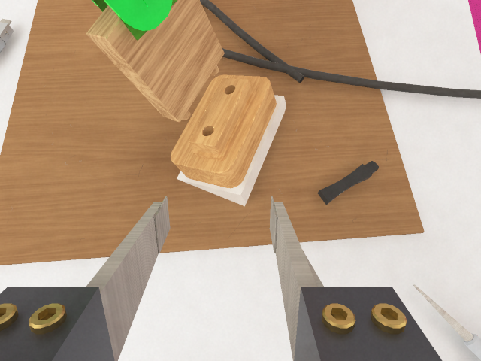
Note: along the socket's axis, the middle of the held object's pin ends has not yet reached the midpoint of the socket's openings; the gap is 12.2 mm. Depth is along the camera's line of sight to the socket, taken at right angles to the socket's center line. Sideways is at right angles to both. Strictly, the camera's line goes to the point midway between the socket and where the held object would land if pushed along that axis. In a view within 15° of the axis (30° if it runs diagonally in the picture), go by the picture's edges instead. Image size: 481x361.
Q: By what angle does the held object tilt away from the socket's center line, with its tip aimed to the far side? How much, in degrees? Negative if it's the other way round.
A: +6
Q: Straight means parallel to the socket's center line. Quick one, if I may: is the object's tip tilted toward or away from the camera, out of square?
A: Away
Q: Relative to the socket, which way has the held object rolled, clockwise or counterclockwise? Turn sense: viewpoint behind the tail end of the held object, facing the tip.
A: clockwise
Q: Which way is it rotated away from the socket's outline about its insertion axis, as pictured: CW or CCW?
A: CW
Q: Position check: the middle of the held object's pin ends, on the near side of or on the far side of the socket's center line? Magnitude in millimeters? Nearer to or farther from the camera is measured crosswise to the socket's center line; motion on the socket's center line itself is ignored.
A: 5.6 mm to the far side
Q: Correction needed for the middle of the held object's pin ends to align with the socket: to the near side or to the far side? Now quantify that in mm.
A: 5.6 mm to the near side
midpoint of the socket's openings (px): (219, 109)
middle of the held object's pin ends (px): (200, 93)
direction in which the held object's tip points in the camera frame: [0.30, 0.38, 0.87]
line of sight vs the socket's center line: 49 deg
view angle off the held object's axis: 46 deg
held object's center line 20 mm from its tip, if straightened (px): (184, 66)
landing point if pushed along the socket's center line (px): (208, 108)
